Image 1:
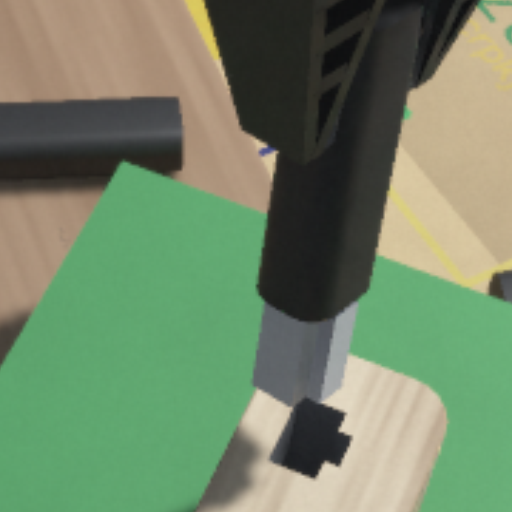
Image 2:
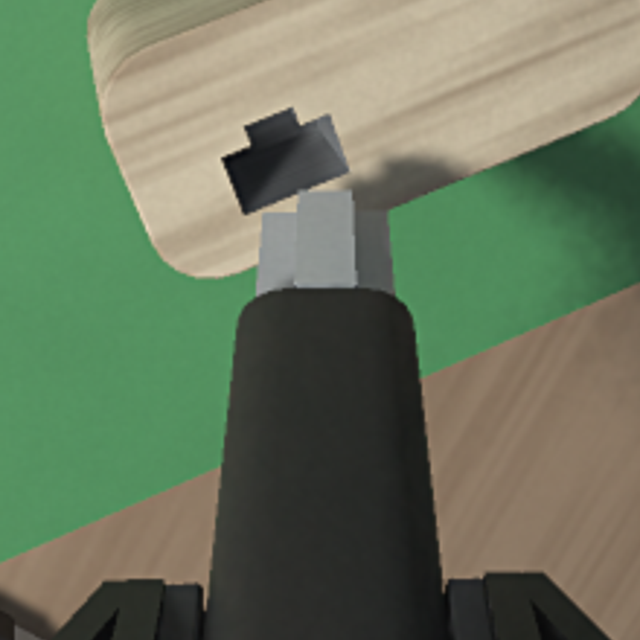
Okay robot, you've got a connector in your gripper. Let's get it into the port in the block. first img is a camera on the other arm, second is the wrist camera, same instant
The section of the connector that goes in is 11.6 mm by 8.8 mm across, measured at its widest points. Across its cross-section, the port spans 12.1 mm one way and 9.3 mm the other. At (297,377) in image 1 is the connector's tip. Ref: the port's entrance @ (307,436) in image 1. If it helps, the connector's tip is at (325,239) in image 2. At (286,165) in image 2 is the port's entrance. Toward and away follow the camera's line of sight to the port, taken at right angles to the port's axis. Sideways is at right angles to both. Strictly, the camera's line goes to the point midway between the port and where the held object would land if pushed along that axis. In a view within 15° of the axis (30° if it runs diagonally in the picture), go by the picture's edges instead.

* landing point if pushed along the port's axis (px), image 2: (296,190)
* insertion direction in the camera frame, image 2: [-0.23, -0.28, 0.93]
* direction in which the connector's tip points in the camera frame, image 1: [-0.05, 0.75, 0.65]
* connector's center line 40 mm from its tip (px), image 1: (341,123)
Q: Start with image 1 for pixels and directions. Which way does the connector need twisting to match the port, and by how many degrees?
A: Counterclockwise, 17°
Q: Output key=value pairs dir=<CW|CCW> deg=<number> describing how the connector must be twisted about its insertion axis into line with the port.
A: dir=CCW deg=17
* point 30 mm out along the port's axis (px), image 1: (335,310)
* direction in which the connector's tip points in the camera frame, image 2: [0.00, -0.44, 0.90]
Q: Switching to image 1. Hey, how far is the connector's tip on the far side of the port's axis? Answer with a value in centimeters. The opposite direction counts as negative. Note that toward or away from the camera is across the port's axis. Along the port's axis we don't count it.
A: +0.1
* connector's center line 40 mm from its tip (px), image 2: (326,589)
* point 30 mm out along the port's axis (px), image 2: (362,294)
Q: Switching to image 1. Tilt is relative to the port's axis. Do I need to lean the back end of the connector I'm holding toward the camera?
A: Yes.
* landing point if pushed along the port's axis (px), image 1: (286,428)
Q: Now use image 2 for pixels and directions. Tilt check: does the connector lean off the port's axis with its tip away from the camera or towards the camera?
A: towards
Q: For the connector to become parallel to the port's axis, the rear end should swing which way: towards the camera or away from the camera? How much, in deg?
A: towards, 2 degrees
